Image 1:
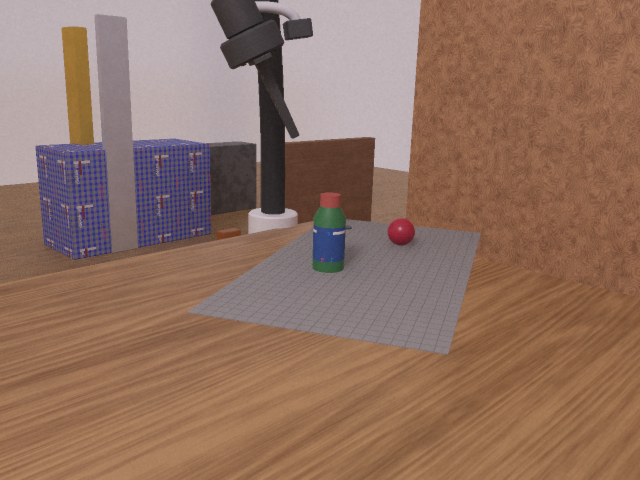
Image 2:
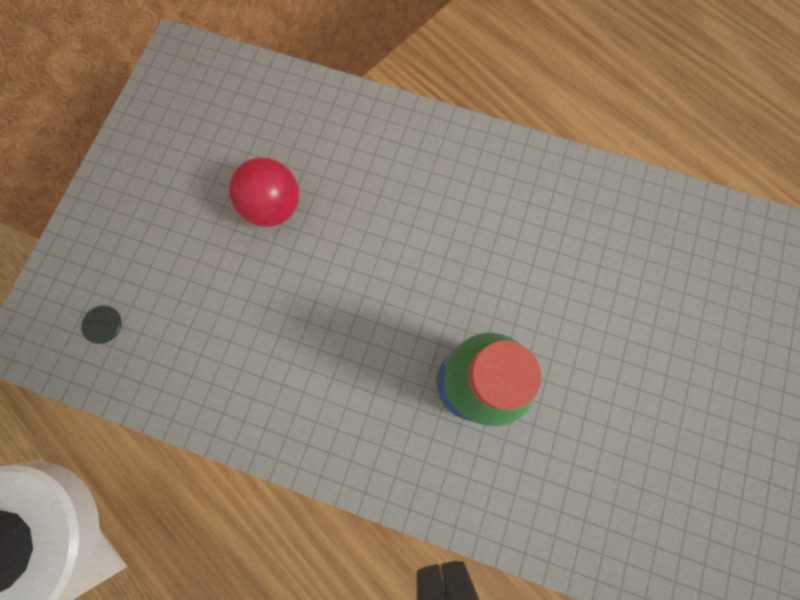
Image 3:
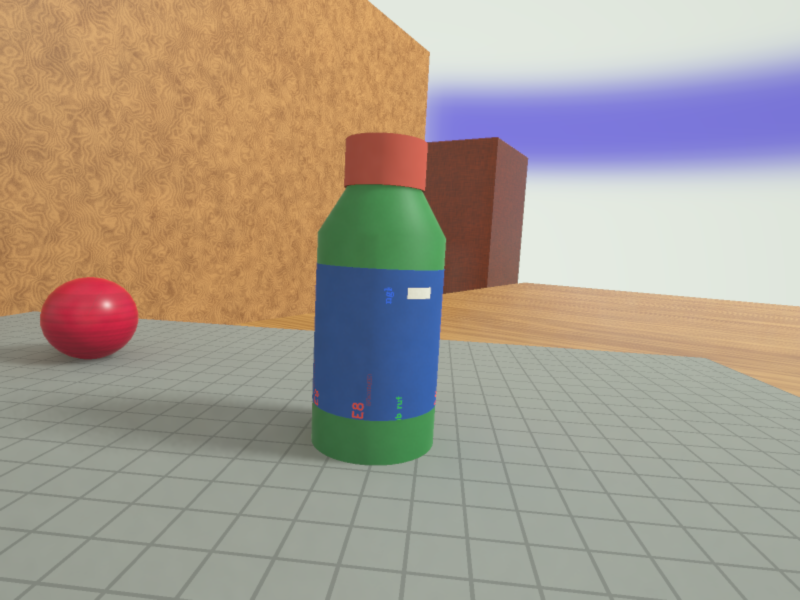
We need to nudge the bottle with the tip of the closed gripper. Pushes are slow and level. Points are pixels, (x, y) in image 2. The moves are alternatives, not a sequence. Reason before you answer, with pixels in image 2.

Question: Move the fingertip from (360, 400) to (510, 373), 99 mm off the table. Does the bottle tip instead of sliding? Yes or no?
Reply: Center of mass: (481, 380)
The push is 99 mm up, and the edge of the base is 22 mm past the center of mass.
Tipping takes table friction over about 0.2, and most tables have more.
Answer: Yes

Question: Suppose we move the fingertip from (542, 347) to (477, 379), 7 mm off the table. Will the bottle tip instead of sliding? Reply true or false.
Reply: Center of mass: (481, 380)
The push is 7 mm up, and the edge of the base is 22 mm past the center of mass.
Tipping takes table friction over about 3.1, and most tables have less.
Answer: false

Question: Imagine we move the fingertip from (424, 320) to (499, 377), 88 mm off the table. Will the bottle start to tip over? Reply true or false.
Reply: Center of mass: (481, 380)
The push is 88 mm up, and the edge of the base is 22 mm past the center of mass.
Tipping takes table friction over about 0.2, and most tables have more.
Answer: true
